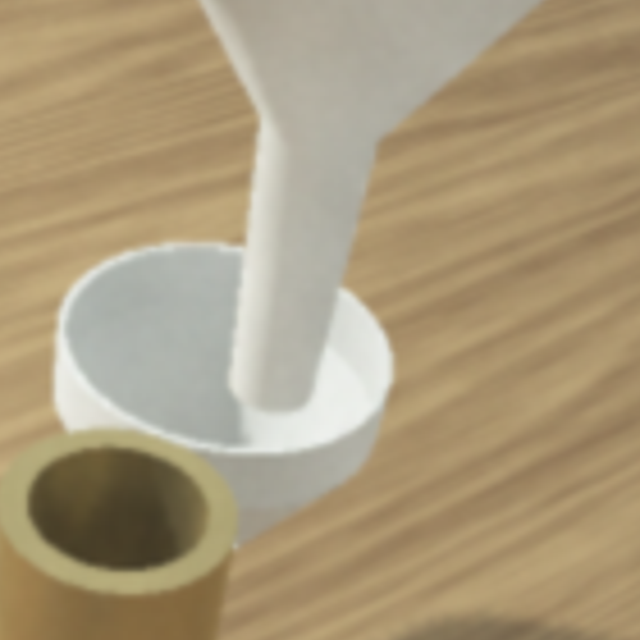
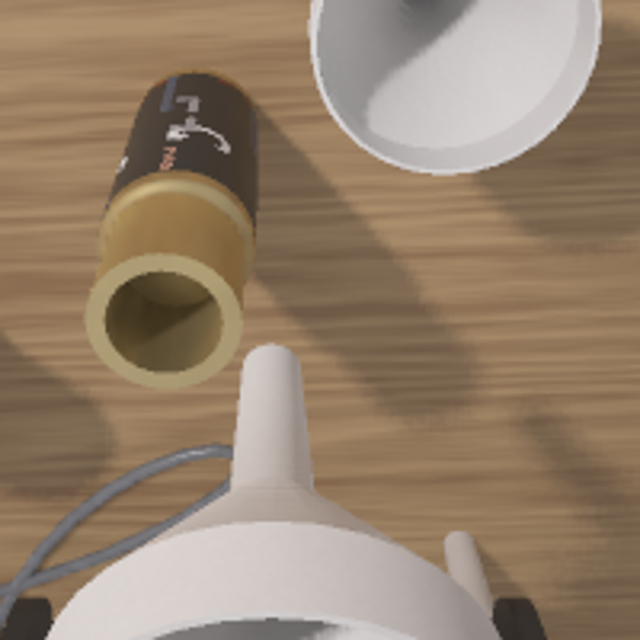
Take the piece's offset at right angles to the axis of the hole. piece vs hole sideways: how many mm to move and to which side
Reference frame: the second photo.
16.9 mm, left
